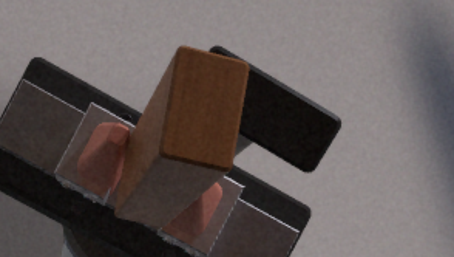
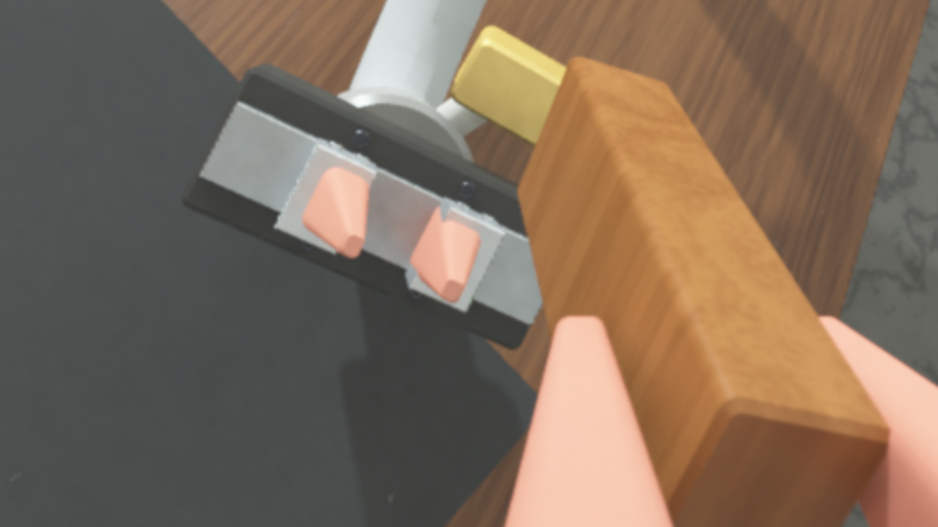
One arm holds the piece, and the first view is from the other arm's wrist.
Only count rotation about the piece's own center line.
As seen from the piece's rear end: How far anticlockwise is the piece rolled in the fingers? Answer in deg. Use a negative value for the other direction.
-17
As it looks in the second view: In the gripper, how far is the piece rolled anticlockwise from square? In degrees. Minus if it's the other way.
-17
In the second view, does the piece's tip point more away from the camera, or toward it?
away
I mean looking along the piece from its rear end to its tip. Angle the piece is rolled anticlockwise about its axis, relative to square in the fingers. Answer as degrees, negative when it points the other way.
-17
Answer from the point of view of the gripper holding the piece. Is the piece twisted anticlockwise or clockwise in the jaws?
clockwise
